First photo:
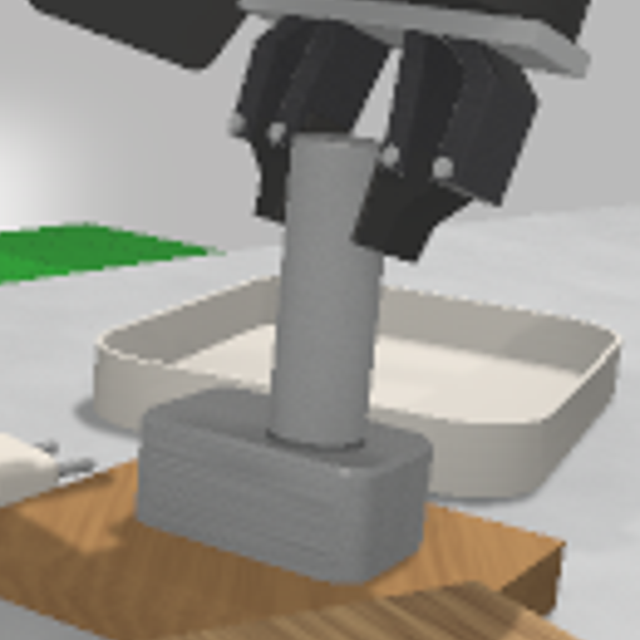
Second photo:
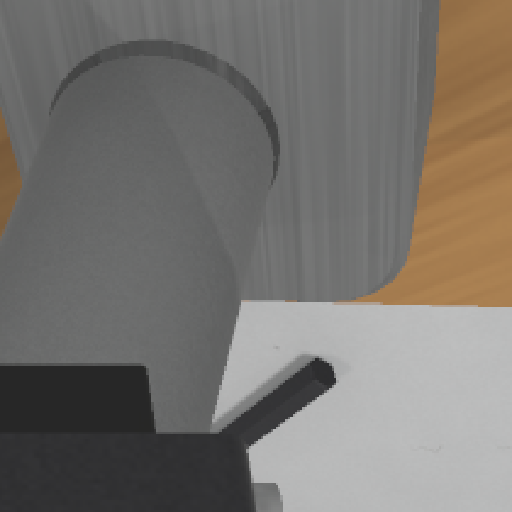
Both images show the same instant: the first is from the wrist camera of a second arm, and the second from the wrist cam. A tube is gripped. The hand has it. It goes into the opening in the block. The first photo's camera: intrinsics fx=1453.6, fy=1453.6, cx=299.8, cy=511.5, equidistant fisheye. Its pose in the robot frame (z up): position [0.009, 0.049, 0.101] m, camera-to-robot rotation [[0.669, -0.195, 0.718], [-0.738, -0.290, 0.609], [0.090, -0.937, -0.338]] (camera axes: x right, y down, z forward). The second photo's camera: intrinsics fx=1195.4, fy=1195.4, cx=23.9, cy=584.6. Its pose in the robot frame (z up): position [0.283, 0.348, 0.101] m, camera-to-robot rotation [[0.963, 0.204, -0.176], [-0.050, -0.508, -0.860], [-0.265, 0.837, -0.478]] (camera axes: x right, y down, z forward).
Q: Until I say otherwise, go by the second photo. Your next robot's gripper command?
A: It's lined up and straight, so guide it straight in.
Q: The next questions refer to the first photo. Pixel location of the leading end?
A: (316, 429)
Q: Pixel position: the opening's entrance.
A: (315, 437)
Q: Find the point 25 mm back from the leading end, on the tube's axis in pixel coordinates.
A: (326, 328)
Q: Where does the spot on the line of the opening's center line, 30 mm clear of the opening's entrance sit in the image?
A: (327, 315)
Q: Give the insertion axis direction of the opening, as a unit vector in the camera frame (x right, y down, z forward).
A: [-0.09, 0.94, 0.34]
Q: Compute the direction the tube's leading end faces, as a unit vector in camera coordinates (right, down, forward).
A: [-0.09, 0.94, 0.34]
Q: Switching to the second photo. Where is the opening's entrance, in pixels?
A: (161, 146)
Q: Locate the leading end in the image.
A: (157, 158)
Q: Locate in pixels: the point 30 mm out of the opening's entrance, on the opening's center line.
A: (92, 363)
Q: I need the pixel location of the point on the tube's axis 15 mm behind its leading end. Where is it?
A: (124, 262)
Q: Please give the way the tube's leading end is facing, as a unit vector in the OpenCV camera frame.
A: [0.27, -0.84, 0.48]
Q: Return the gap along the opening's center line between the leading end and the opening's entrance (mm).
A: 2
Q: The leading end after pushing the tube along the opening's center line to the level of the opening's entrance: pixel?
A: (161, 146)
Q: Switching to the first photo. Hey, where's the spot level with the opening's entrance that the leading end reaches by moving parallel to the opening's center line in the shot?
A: (315, 437)
